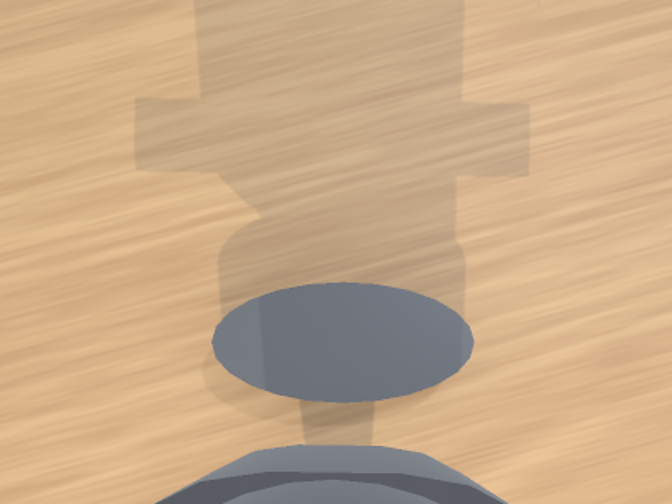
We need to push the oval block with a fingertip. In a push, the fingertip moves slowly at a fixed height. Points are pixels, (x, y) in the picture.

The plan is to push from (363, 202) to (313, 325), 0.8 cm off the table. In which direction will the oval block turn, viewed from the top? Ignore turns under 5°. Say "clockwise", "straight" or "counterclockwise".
counterclockwise
